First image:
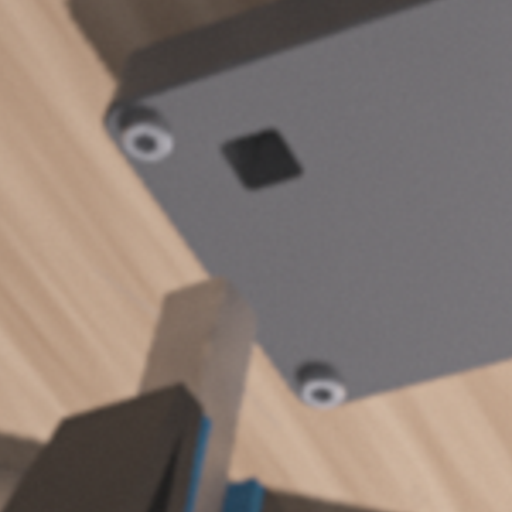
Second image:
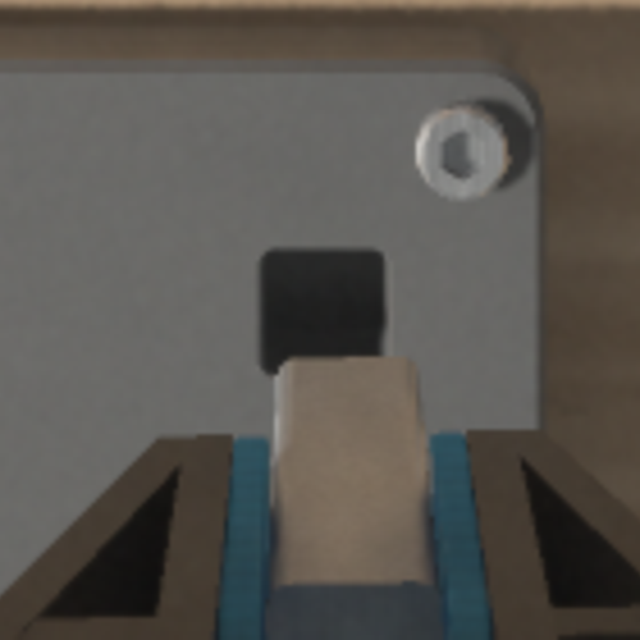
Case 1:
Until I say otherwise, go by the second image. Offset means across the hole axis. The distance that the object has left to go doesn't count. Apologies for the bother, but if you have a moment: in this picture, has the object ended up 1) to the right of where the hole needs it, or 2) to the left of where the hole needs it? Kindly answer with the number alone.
1
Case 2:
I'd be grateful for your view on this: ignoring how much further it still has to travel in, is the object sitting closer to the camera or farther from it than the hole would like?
closer
